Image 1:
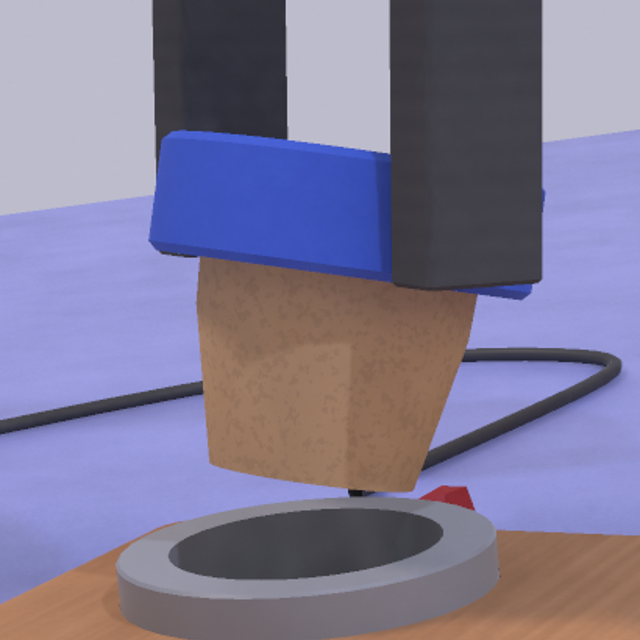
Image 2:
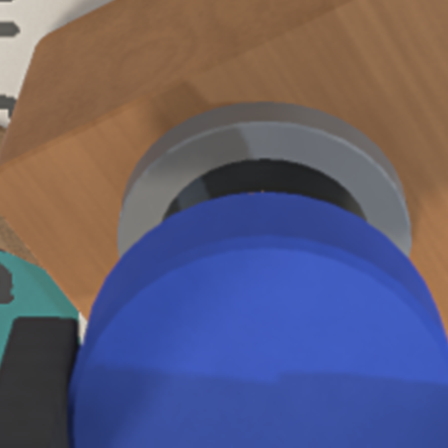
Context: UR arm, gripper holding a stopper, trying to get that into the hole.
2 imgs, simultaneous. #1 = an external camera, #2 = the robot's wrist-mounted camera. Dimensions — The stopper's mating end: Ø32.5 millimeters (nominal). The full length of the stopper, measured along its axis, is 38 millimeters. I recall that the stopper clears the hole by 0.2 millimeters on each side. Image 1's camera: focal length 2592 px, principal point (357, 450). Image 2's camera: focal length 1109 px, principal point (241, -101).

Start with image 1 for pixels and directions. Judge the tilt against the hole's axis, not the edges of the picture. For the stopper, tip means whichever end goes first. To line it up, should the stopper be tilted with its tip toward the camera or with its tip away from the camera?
Tilt it 8° with its tip away from the camera.
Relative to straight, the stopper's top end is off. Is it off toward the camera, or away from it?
away
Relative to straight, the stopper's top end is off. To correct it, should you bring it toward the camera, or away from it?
toward
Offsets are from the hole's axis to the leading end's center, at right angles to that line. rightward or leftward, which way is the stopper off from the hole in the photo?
rightward
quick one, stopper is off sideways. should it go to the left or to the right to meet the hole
to the left
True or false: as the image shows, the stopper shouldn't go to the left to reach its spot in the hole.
False
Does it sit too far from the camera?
Yes.
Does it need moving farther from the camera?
No.
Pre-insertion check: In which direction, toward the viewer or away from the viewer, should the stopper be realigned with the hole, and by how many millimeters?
Toward the viewer, 1.4 mm
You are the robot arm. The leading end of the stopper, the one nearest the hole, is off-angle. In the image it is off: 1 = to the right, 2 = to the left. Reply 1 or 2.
2
